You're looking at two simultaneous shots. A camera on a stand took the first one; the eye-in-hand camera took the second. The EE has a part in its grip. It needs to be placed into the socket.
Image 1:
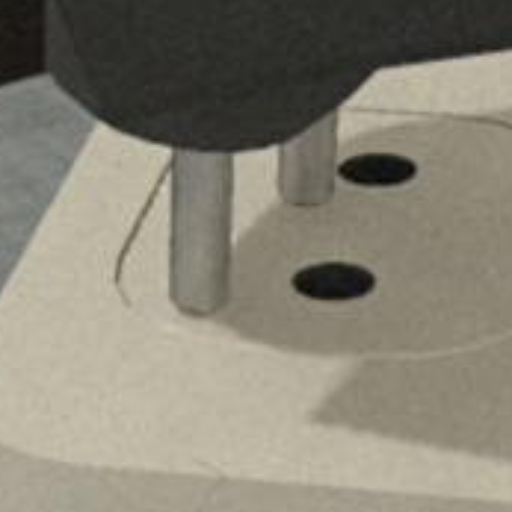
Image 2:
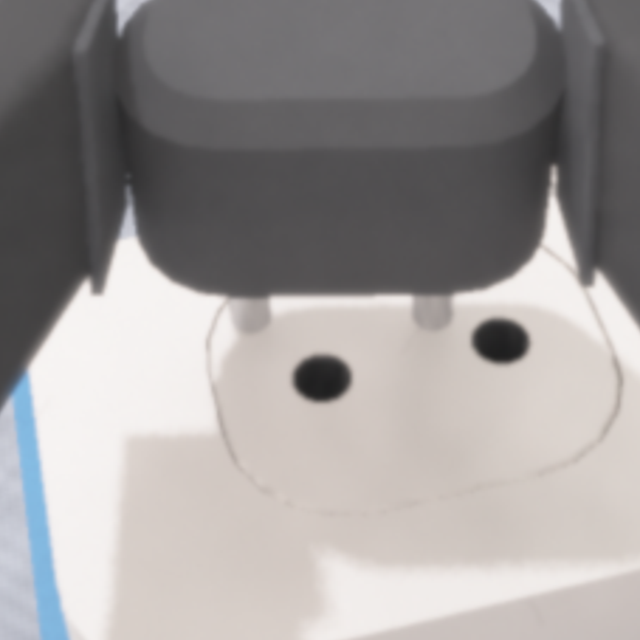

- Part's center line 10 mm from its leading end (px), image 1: (258, 123)
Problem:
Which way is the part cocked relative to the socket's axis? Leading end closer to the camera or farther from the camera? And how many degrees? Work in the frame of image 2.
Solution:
Farther, 4°
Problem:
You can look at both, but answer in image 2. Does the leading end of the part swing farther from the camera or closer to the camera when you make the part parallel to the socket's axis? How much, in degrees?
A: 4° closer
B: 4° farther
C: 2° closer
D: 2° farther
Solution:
A
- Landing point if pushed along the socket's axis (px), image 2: (341, 320)
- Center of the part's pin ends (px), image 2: (341, 318)
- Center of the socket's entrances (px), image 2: (412, 359)
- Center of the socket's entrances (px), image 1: (356, 224)
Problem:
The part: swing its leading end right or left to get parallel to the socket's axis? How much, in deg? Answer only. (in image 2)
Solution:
Right, 1°
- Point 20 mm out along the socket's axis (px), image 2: (416, 227)
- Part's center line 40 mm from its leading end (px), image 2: (340, 49)
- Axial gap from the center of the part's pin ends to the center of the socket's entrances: 0.3 mm
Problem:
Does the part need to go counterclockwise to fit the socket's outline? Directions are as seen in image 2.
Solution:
Yes
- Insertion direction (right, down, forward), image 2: [0.00, 0.75, 0.66]
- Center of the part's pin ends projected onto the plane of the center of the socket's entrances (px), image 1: (253, 252)
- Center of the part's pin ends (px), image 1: (253, 248)
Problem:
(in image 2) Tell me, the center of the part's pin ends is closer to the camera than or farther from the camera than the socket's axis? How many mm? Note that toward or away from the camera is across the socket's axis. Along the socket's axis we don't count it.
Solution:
Farther, 5.0 mm
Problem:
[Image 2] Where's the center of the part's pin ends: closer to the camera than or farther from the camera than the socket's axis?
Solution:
Farther
